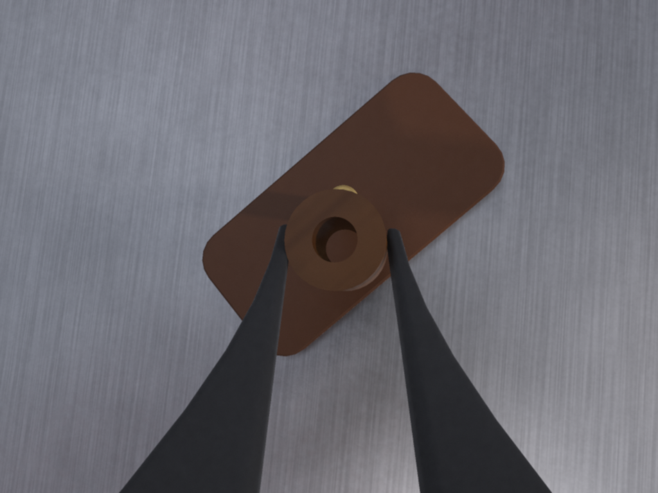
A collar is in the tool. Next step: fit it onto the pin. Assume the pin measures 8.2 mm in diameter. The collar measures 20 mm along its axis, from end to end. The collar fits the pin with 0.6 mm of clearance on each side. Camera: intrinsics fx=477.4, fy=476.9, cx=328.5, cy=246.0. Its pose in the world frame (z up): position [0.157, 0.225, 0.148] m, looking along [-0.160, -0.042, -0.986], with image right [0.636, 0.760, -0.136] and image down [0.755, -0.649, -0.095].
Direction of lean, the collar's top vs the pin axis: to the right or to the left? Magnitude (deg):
0°
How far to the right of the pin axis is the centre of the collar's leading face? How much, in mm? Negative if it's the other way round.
0.9
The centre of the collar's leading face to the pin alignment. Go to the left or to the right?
Left
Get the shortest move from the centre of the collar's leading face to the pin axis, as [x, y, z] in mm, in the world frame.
[-10.2, 7.4, 0.0]
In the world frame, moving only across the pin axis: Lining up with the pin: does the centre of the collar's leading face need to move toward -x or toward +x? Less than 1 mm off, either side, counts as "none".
-x
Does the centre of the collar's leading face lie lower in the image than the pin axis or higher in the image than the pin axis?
Lower
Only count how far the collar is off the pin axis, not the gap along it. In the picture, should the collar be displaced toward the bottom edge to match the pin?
No
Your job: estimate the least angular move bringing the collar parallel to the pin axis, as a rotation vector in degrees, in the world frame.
[0, 0, 0]
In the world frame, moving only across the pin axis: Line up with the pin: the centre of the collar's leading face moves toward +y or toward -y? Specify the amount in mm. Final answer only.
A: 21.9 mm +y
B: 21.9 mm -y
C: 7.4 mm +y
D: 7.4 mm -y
C
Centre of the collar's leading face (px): (344, 248)
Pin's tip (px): (342, 200)
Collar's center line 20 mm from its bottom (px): (334, 239)
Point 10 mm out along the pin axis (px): (338, 192)
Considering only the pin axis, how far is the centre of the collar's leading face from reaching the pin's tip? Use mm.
Hard to tell from nearly end-on: roughly 0 to 6 mm. A look from the side would settle it.
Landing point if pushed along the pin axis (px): (346, 249)
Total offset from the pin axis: 12.6 mm
